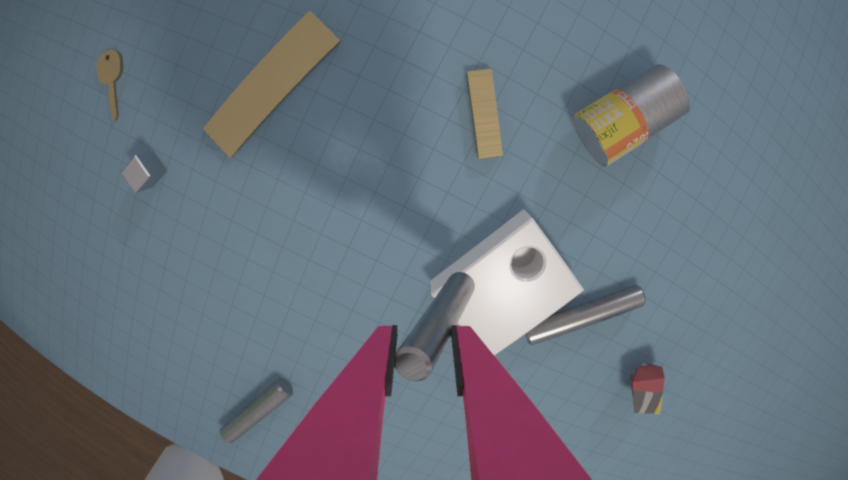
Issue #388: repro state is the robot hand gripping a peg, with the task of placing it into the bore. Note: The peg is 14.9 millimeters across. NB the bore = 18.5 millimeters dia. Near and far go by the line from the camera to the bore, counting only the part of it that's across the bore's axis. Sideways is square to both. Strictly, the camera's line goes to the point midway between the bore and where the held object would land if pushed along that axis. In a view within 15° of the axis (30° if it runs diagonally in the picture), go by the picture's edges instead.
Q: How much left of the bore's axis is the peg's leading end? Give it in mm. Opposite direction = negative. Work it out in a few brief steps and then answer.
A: Tip at (461, 284), bore at (528, 264)
Gap along the axis ≈ 11.5 mm
Pushed straight in, it lands at (460, 276)
Its miss has a component of 67.5 px left
Scale that way ≈ 1.83 px/mm
Offset = 67.5 / 1.83 = 36.9 mm
Answer: +36.9

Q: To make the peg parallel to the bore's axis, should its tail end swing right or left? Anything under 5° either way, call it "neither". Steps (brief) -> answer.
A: Tip at (461, 284)
50 mm back along its center line: (435, 328)
If it were straight, that would be at (471, 330)
The difference has a component of 32.3 px left
At about 2.38 px/mm, that's 32.3 / 2.38 = 13.6 mm
Its tail end leans asin(13.6 / 50) = 16° that way, so its tip points right
Answer: right

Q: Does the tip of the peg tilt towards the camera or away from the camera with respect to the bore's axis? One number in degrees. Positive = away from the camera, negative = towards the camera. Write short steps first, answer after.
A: Tip at (461, 284)
50 mm back along its center line: (435, 328)
If it were straight, that would be at (471, 330)
The difference has a component of 13.2 px towards the camera
At about 2.12 px/mm, that's 13.2 / 2.12 = 6.2 mm
Its tail end leans asin(6.2 / 50) = 7° that way, so its tip points away from the camera
Answer: +7

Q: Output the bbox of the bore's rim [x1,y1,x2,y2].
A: [511, 248, 544, 279]

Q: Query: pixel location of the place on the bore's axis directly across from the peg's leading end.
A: (532, 271)

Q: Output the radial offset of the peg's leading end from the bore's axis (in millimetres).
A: 38.1 mm
